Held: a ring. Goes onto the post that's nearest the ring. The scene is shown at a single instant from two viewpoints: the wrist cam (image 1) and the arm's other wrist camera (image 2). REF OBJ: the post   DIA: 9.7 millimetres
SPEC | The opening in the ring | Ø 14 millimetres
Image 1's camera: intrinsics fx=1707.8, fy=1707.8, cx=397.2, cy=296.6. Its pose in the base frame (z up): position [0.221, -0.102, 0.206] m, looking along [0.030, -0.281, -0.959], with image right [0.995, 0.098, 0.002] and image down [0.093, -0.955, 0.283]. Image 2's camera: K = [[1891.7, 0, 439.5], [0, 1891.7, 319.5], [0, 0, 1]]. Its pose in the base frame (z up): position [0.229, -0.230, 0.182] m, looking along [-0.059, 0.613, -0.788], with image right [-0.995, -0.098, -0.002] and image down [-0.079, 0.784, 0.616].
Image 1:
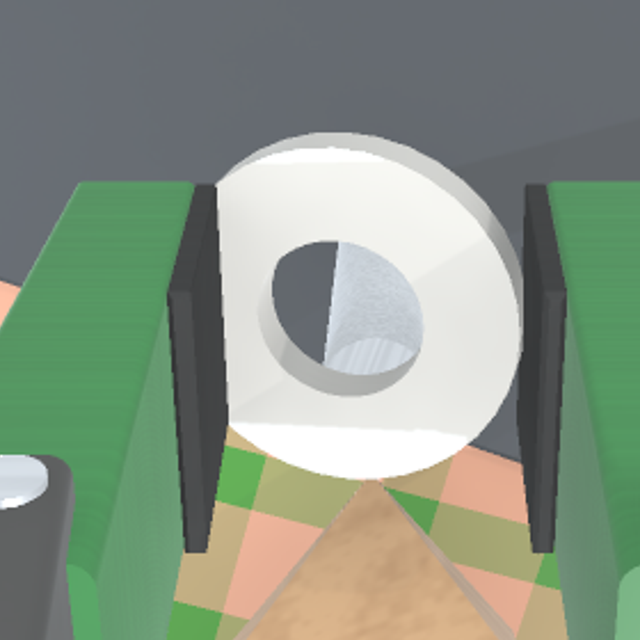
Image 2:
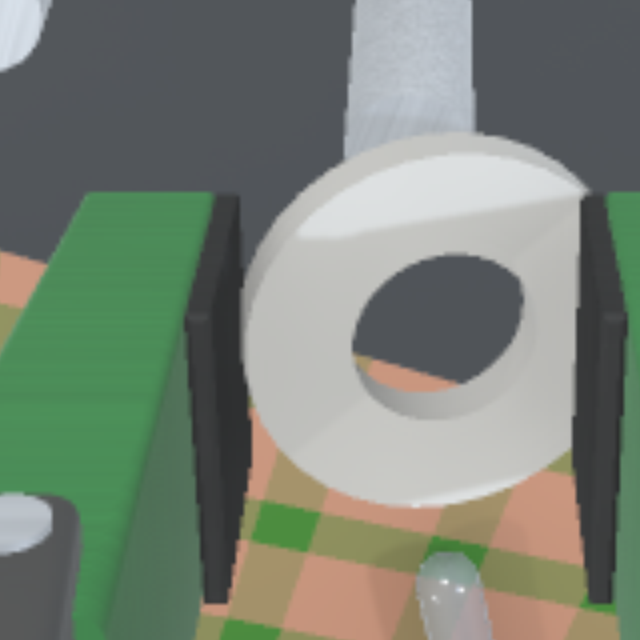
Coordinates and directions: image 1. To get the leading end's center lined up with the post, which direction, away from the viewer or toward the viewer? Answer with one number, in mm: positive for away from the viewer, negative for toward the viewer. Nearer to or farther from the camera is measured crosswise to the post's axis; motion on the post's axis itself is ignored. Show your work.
Image 1: leading end at [352, 299], post at [375, 390]
Image 2: leading end at [433, 312], post at [409, 150]
Let g be the gap along the axis, d the offset away from image 1's camera, and s the offset to the right in image 1
s ≈ -2.4 mm
In image 1 it looks -7.5 mm out along the axis: 0.33 g + 0.94 d + 0.02 s = -7.5
In image 2 it looks 12.1 mm out along the axis: 0.54 g - 0.84 d - 0.02 s = 12.1
Solving: g = 6.5 mm, d = -10.2 mm
Answer: 10.2
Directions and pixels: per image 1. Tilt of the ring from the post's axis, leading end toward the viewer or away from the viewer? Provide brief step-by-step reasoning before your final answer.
Leading end at [352, 299]
10 mm back along its center line: [320, 351]
If it were straight, that would be at [349, 336]
The difference has a component of 18.6 px away from the viewer
At about 12.15 px/mm, that's 18.6 / 12.15 = 1.5 mm
Its tail end leans asin(1.5 / 10) = 9° that way, so its leading end points toward the viewer
Answer: Toward
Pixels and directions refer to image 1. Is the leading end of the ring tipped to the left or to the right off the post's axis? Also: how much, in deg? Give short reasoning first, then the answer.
Leading end at [352, 299]
10 mm back along its center line: [320, 351]
If it were straight, that would be at [349, 336]
The difference has a component of 28.2 px to the left
At about 12.78 px/mm, that's 28.2 / 12.78 = 2.2 mm
Its tail end leans asin(2.2 / 10) = 13° that way, so its leading end points to the right
Answer: 13° right
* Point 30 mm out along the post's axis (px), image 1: [371, 529]
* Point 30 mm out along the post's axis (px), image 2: [401, 414]
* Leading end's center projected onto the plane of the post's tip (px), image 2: [434, 262]
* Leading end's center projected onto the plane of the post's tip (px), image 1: [354, 278]
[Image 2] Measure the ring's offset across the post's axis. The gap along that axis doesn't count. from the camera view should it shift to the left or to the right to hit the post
to the left
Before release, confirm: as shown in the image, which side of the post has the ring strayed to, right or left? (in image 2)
Right
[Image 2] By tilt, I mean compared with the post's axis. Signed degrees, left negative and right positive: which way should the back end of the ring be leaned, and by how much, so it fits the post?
-13°
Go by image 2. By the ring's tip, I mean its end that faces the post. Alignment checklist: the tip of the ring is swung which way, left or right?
left
